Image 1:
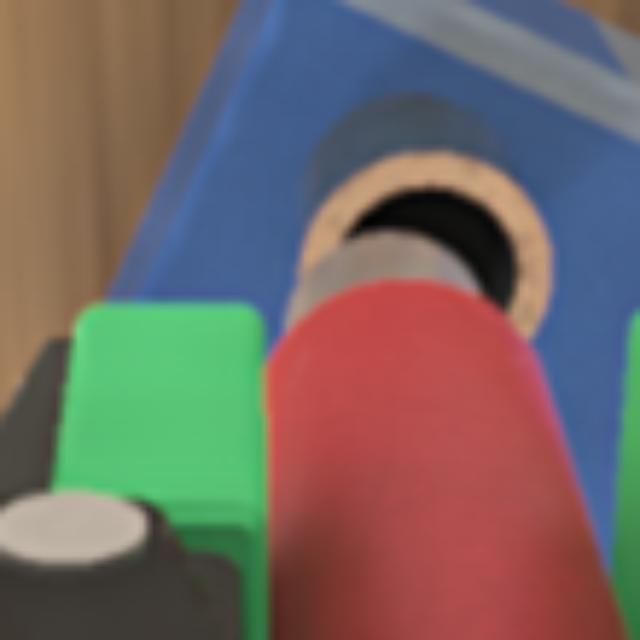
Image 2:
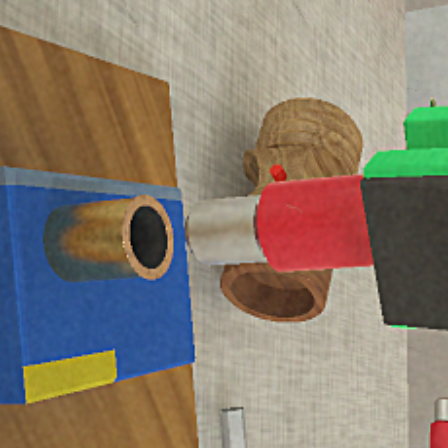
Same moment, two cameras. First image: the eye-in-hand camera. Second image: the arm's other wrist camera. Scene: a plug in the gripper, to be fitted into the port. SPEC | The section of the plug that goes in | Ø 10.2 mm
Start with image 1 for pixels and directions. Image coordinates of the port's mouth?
(425, 277)

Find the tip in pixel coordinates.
(383, 321)

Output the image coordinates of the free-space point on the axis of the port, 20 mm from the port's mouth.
(456, 403)

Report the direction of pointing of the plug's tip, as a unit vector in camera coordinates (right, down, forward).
[-0.01, -0.46, 0.89]

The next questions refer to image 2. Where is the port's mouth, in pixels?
(148, 237)

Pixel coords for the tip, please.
(197, 233)

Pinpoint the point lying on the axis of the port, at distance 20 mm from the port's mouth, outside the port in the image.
(259, 228)

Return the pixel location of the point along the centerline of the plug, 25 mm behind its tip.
(345, 221)

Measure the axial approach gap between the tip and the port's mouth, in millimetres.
11 mm

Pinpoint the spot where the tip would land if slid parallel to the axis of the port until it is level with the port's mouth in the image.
(137, 238)

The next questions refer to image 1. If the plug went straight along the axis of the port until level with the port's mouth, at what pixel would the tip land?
(371, 257)

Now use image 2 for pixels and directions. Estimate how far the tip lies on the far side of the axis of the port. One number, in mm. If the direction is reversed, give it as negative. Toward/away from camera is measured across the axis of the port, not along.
-3

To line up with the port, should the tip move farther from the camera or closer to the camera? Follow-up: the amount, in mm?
Farther, 3 mm

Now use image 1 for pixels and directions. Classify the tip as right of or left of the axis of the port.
Left

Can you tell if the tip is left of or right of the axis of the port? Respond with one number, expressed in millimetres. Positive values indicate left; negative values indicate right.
3
